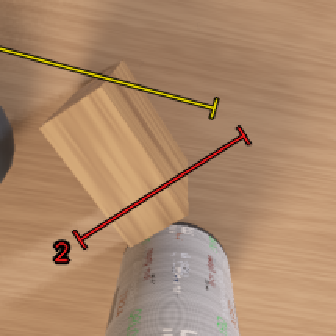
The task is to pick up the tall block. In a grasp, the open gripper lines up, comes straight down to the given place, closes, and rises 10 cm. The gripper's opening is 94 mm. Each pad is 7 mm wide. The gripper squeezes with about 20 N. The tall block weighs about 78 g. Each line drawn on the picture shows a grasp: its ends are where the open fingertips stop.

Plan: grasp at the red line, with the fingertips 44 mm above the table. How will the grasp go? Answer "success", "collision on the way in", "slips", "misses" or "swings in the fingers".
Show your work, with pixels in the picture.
Open fingertips: (79, 239) and (243, 135)
Way in: clear.
The fingers overlap it by 30 mm from their tips.
Width at the pads: 28 mm
Once gripped, the pads press on it head-on.
Weight: about 78 g
Center of mass: (126, 146), 24 mm horizontally from the middle of where it's gripped
The pads can hold that.
Answer: success
